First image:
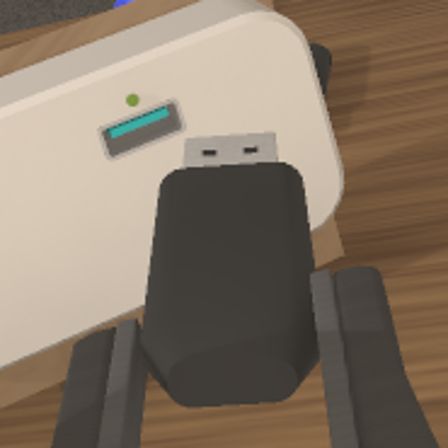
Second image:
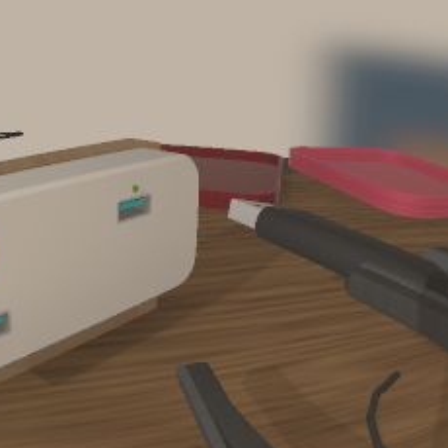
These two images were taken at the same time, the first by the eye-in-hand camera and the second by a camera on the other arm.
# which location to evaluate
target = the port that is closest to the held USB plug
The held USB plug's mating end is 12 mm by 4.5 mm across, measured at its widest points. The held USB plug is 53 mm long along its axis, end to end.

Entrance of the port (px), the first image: (142, 129)
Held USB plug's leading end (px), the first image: (231, 149)
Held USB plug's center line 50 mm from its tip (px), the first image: (232, 366)
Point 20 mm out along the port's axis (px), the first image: (179, 170)
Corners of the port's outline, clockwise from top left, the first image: (101, 130), (174, 101), (182, 128), (110, 157)
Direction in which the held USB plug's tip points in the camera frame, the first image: [0.00, -0.33, 0.94]
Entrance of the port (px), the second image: (134, 207)
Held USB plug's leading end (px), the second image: (248, 210)
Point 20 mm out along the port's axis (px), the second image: (197, 224)
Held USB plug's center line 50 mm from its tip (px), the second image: (426, 286)
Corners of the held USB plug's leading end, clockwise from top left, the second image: (231, 198), (268, 203), (264, 221), (226, 217)
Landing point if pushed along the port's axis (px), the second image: (149, 187)
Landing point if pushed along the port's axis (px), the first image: (168, 90)
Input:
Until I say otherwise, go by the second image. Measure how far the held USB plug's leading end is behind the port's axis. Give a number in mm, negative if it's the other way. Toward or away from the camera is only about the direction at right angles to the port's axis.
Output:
4.0
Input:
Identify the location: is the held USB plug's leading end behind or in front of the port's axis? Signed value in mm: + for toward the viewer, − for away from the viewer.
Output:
-4.0
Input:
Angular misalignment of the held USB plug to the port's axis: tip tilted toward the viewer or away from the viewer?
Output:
Away
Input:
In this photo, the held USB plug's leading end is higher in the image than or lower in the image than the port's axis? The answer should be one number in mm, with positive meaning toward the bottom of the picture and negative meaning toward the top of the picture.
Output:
-6.1
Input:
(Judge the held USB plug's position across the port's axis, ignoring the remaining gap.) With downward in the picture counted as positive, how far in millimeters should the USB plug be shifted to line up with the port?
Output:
+6.1 mm
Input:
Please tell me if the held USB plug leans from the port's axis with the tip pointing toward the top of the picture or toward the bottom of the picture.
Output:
Up
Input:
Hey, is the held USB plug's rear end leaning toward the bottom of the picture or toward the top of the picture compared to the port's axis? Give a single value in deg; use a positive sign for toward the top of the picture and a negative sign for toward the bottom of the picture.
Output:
-6
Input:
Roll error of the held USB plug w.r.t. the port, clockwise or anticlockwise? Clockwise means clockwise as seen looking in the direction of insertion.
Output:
Clockwise
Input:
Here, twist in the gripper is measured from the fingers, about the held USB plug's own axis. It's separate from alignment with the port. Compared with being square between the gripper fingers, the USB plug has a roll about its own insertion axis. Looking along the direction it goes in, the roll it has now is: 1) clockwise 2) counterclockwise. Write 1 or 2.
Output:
1
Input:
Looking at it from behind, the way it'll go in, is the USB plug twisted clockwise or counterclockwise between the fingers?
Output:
clockwise
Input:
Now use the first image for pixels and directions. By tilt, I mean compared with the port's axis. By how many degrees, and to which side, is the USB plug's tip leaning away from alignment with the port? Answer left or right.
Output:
19 degrees, right
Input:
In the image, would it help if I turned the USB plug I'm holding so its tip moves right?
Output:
No
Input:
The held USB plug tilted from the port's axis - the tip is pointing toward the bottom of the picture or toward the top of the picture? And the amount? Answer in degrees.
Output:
Up, 5°
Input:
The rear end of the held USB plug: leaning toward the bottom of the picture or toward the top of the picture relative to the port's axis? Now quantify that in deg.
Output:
Down, 5°
